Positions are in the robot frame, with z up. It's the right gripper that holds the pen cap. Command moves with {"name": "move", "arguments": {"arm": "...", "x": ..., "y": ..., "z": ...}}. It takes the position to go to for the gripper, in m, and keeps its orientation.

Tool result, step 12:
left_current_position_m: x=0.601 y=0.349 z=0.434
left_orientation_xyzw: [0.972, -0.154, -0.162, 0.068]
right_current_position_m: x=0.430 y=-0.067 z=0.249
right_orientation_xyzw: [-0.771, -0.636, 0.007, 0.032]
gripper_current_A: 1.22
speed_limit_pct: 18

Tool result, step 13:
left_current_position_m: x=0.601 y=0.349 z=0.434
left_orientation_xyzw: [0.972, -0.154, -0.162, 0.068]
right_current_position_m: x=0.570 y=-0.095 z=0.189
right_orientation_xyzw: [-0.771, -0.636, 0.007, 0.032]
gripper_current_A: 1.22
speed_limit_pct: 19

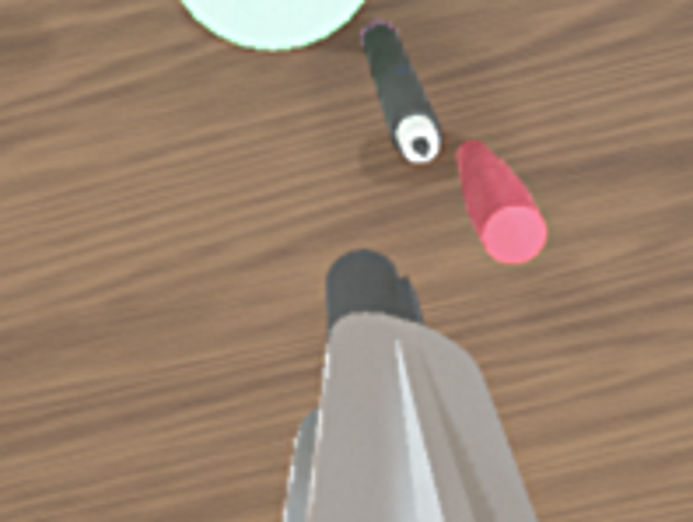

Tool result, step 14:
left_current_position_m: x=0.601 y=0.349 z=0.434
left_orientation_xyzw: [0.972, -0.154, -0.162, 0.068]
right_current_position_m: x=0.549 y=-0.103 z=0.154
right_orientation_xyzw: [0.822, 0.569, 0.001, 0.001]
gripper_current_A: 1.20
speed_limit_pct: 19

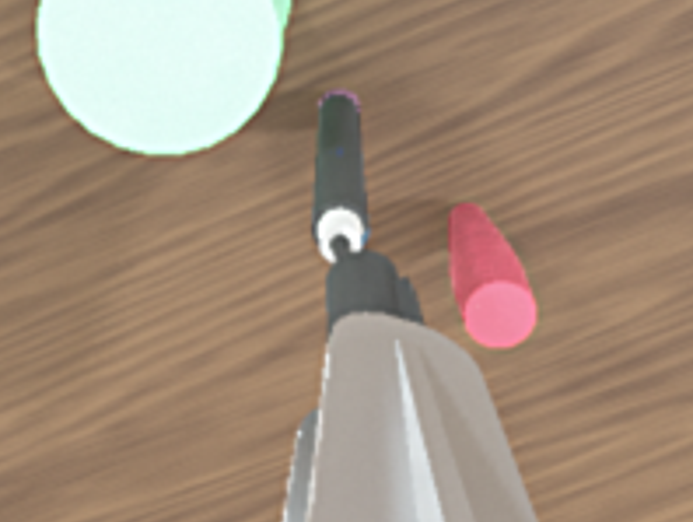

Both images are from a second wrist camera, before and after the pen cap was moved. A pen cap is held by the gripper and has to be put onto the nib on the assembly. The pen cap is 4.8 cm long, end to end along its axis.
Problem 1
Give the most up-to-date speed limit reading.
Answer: 19%

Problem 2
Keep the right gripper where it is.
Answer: {"name": "move", "arguments": {"arm": "right", "x": 0.549, "y": -0.103, "z": 0.154}}
